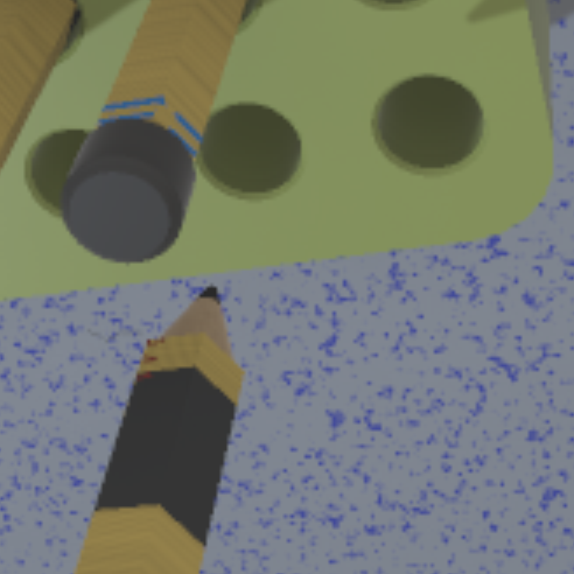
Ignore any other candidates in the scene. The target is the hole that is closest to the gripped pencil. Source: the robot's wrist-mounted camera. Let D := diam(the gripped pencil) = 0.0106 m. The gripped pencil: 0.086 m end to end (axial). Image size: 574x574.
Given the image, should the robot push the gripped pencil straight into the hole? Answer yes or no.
Yes. It's lined up and straight, so guide it straight in.
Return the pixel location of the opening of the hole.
(249, 151)
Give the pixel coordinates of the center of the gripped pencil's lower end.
(212, 290)
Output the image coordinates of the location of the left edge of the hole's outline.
(200, 137)
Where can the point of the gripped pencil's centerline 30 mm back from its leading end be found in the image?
(157, 491)
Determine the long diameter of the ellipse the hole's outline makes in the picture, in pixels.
103 px
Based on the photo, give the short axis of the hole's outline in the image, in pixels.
88 px
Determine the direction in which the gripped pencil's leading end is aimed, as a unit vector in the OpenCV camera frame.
[0.17, -0.43, 0.89]
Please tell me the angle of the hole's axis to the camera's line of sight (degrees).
30°
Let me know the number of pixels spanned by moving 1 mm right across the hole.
9.0
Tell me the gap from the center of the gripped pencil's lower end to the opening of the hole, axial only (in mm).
27.9 mm
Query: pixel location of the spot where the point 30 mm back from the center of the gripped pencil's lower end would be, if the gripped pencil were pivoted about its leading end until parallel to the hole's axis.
(157, 491)
